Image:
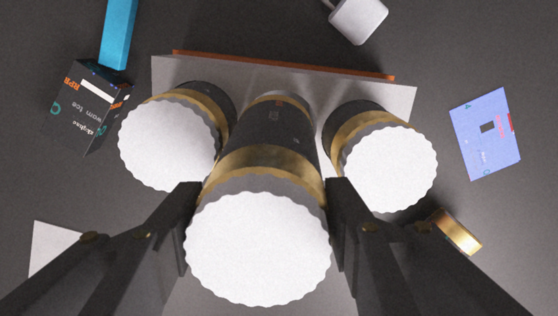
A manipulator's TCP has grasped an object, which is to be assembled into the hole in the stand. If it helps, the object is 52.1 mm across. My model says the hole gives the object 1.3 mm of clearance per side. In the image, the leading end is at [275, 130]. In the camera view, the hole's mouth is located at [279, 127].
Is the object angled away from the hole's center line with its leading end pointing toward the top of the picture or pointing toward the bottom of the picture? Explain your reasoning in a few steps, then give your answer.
Leading end at [275, 130]
50 mm back along its center line: [271, 161]
If it were straight, that would be at [274, 153]
The difference has a component of 7.6 px toward the bottom of the picture
At about 1.71 px/mm, that's 7.6 / 1.71 = 4.4 mm
Its rear end leans asin(4.4 / 50) = 5° that way, so its leading end points toward the top of the picture
=> up

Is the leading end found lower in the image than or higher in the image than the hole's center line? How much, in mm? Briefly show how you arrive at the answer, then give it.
Leading end at [275, 130], hole at [279, 127]
Gap along the axis ≈ 10.0 mm
Pushed straight in, it lands at [275, 126]
Its miss has a component of 0.8 px toward the top of the picture
Scale that way ≈ 1.33 px/mm
Offset = 0.8 / 1.33 = 0.6 mm
=> higher, 0.6 mm
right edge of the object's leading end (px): [309, 130]
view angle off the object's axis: 20°
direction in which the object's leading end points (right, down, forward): [0.03, -0.41, 0.91]
